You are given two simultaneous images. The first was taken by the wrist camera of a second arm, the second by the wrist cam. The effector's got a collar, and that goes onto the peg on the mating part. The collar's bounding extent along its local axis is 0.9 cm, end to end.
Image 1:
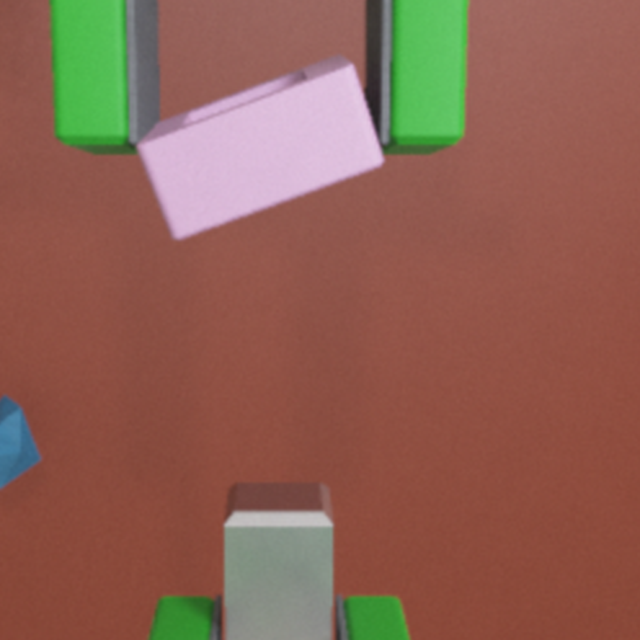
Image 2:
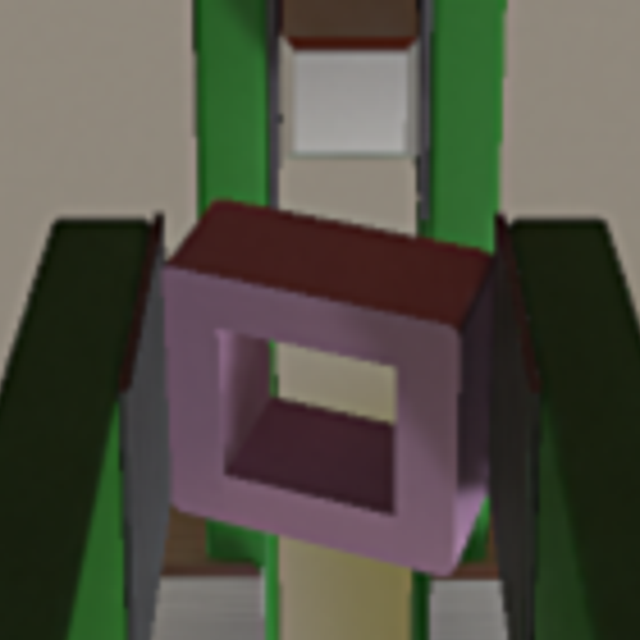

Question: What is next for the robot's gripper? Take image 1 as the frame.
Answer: Tilt the collar's rear end 20° right and 3° farther from the camera, pivoting on its leading end. Shift the collar 1.6 mm farther from the camera. Then guide it straight on.
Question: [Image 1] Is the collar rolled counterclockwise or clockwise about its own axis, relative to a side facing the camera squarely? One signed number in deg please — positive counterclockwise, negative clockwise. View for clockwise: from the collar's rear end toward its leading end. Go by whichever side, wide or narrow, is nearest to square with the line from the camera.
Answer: -3
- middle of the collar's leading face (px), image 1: [276, 186]
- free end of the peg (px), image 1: [278, 496]
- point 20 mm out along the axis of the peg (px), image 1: [278, 317]
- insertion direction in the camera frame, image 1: [0.00, 0.95, 0.32]
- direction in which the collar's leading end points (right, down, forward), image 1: [0.34, 0.87, 0.35]
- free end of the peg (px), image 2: [350, 103]
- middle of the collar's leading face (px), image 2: [352, 343]
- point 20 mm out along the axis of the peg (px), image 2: [353, 224]
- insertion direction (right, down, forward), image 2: [0.01, -0.40, 0.92]
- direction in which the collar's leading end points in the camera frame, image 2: [0.35, -0.42, 0.84]
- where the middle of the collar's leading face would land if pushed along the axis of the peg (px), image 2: [348, 120]
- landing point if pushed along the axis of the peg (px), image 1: [276, 502]
